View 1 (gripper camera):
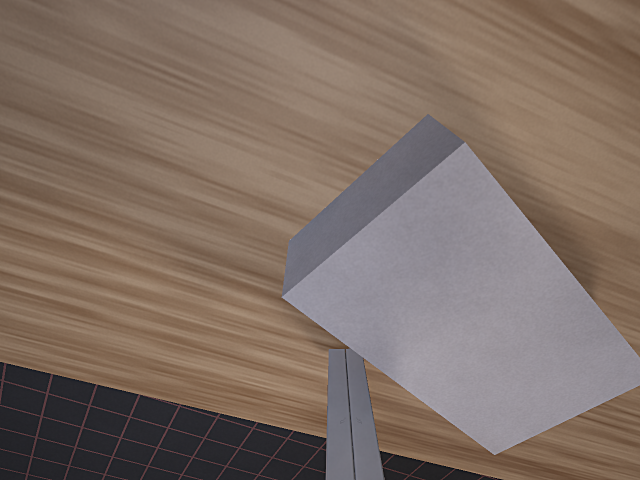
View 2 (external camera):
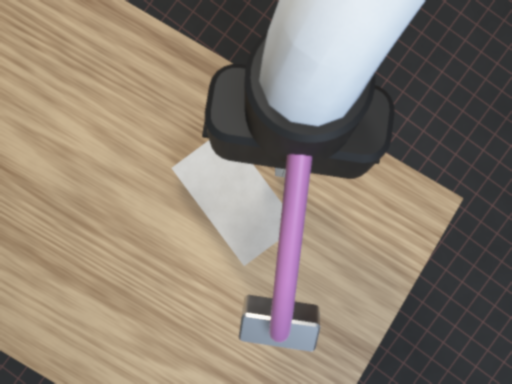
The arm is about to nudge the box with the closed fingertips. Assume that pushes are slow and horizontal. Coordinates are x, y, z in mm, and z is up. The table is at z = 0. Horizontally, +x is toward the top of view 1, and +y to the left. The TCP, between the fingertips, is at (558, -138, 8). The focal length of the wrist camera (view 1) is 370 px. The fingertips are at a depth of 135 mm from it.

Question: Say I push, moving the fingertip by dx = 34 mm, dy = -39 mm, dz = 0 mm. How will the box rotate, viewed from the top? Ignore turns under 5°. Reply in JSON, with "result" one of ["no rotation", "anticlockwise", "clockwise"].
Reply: {"result": "no rotation"}

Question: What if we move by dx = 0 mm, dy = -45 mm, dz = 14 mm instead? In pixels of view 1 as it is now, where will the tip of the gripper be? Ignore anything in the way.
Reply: (483, 395)

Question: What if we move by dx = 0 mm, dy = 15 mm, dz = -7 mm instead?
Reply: (302, 348)

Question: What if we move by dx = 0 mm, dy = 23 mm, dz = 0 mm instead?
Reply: (282, 363)

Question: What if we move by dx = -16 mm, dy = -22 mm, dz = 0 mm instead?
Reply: (399, 391)
